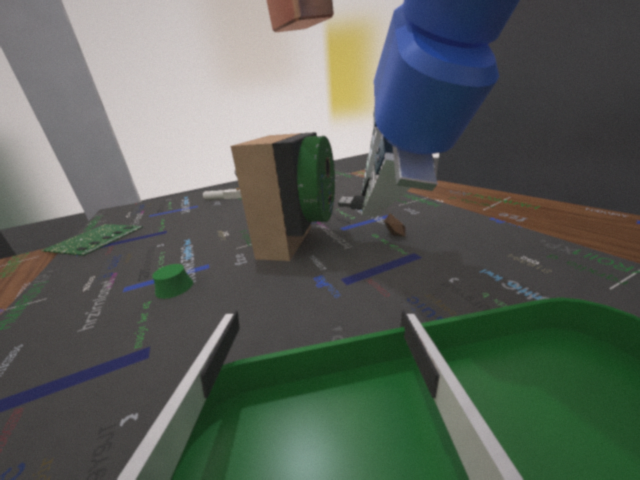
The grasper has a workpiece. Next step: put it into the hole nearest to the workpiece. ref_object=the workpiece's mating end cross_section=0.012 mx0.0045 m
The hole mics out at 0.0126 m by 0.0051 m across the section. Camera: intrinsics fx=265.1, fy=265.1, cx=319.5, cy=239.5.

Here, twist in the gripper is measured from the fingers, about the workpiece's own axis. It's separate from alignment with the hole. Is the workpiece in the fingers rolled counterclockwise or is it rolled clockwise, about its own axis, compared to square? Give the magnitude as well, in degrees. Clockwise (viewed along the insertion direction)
Hard to tell from this view: probably between 37° clockwise and 2° clockwise. A closer look or another angle would help.

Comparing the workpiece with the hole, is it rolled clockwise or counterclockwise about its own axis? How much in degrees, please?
Unclear from this view: probably between 3° counterclockwise and 39° counterclockwise. I'd look again from closer, or from another side.

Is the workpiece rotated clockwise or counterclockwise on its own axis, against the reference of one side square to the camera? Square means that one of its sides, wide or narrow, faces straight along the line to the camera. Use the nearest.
Counterclockwise

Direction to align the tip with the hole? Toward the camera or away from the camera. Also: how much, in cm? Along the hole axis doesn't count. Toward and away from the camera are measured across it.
Can't tell exactly from this view: probably between 1.2 cm toward and 0.7 cm away. A closer look or another angle would help.

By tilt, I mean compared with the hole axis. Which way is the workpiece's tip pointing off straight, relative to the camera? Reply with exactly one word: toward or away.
away

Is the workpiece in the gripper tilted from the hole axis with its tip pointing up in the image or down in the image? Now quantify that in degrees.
Up, 3°

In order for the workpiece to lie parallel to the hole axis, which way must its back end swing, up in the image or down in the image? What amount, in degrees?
Up, 3°
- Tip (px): (340, 201)
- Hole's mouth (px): (329, 198)
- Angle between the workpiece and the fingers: 67°
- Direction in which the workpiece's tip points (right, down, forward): [-0.92, -0.11, 0.39]
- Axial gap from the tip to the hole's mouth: 0.9 cm
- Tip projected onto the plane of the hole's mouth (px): (330, 201)
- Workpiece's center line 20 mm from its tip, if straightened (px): (362, 201)
